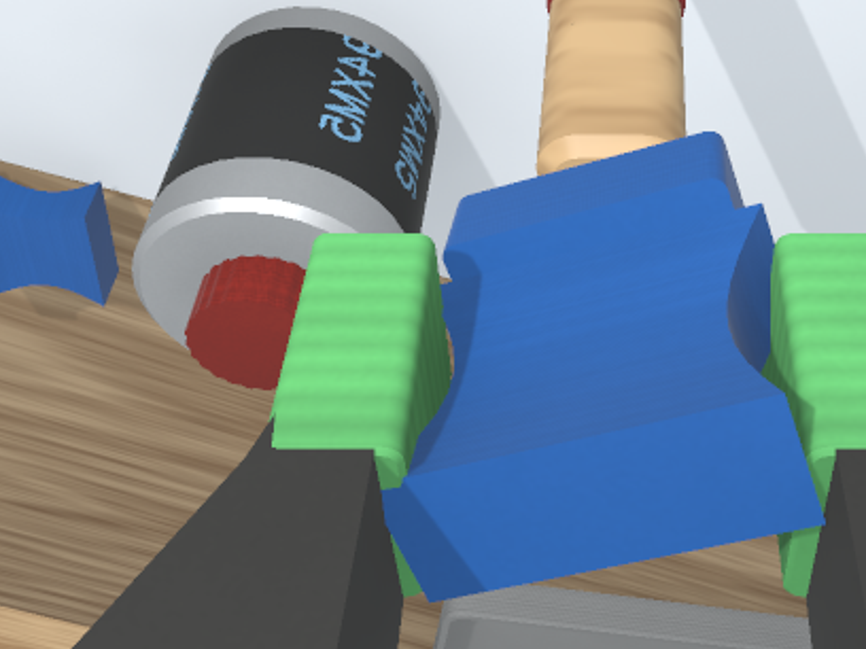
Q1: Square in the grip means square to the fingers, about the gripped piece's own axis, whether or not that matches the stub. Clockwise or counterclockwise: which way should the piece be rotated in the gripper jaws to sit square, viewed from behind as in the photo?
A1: Clockwise
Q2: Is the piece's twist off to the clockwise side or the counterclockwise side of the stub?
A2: counterclockwise
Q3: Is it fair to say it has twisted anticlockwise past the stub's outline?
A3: Yes
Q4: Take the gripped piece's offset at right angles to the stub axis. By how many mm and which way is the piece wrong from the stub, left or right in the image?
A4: 0.7 mm right
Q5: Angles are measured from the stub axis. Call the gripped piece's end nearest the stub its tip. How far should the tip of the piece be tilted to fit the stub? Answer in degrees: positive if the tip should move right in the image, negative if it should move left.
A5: -2°
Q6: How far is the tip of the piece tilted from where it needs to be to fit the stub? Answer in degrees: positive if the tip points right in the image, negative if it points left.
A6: +2°
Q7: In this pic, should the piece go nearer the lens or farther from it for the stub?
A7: Farther
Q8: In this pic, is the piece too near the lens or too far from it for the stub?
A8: Too near
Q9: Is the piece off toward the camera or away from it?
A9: toward
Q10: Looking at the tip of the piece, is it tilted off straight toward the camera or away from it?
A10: Away
